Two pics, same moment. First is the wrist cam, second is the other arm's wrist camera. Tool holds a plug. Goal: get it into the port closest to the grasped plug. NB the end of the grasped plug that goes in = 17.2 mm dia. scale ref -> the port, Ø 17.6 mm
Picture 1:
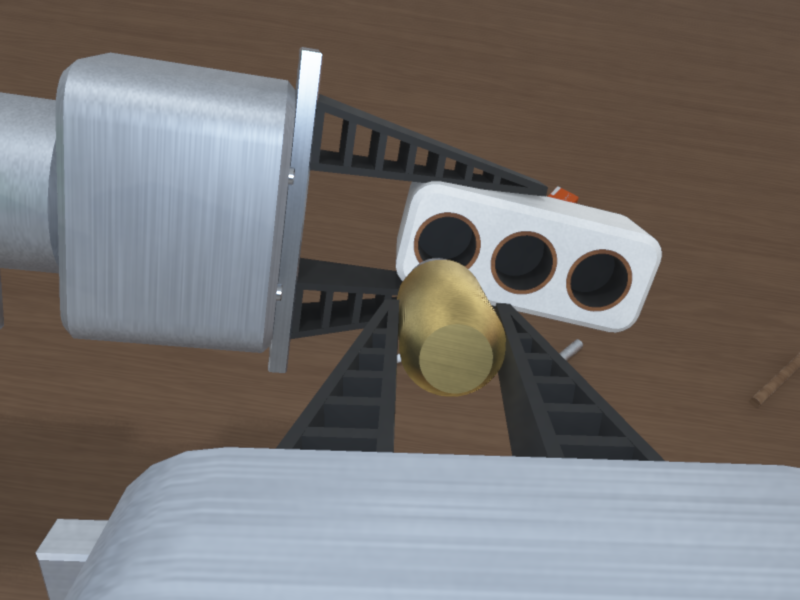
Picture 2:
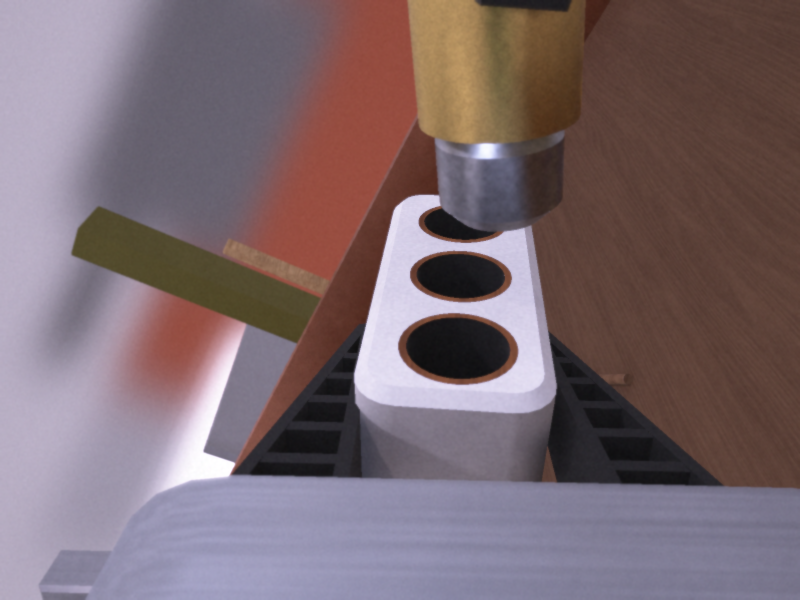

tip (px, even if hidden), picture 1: [436, 288]
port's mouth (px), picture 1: [447, 245]
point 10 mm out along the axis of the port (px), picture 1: [449, 255]
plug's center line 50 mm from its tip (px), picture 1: [453, 351]
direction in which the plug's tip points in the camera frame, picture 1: [-0.02, -0.26, 0.97]
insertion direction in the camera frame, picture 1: [0.00, -0.36, 0.93]
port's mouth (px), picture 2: [457, 346]
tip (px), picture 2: [500, 212]
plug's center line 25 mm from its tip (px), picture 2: [495, 28]
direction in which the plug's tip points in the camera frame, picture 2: [0.10, 0.84, 0.53]
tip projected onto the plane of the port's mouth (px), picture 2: [487, 360]
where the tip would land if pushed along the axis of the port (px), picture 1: [432, 258]
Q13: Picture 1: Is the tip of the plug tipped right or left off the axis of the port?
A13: left
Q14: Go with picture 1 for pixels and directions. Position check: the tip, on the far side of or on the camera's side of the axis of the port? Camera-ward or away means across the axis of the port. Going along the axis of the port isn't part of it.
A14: far side
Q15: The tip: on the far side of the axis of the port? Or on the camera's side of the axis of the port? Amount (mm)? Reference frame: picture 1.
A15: far side, 3.1 mm
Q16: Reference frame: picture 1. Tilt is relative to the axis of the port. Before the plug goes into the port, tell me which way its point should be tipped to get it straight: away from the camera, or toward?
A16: Toward
